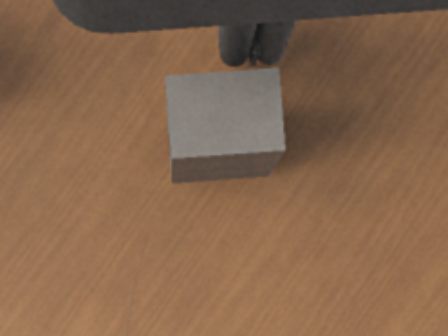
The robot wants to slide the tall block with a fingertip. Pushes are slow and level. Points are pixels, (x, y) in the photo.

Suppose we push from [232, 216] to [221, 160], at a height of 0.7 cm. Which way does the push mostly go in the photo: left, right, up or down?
up

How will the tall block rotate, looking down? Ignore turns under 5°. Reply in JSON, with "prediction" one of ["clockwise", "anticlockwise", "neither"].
{"prediction": "neither"}
